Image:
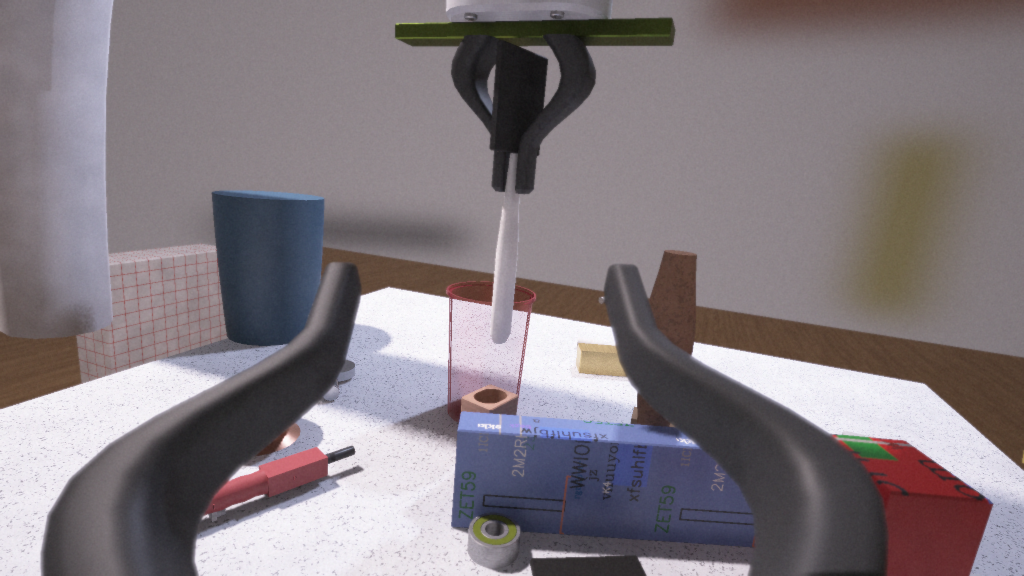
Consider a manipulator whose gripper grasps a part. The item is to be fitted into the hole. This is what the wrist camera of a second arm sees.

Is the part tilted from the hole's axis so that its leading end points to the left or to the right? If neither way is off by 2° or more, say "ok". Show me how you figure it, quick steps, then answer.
Leading end at (499, 342)
50 mm back along its center line: (508, 230)
If it were straight, that would be at (508, 230)
The difference has a component of 0.0 px to the left
At about 2.35 px/mm, that's 0.0 / 2.35 = 0.0 mm
Its tail end leans asin(0.0 / 50) = 0° that way
Answer: ok
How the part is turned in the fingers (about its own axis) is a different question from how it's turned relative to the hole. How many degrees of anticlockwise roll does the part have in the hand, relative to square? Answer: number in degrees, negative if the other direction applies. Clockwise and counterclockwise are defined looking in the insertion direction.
-17
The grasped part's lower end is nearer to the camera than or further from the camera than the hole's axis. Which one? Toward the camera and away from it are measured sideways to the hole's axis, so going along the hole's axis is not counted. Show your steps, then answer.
Leading end at (499, 342), hole at (490, 395)
Gap along the axis ≈ 24.9 mm
Pushed straight in, it lands at (495, 393)
Its miss has a component of 2.9 px further from the camera
Scale that way ≈ 0.94 px/mm
Offset = 2.9 / 0.94 = 3.1 mm
Answer: further
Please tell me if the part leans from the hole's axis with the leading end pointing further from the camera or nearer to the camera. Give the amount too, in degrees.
0°
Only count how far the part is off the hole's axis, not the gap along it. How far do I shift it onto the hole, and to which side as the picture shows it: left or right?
2.1 mm to the left
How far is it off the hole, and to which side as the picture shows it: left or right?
2.1 mm to the right
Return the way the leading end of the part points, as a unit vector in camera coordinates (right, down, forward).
[-0.09, 0.97, 0.22]
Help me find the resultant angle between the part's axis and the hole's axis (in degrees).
0°
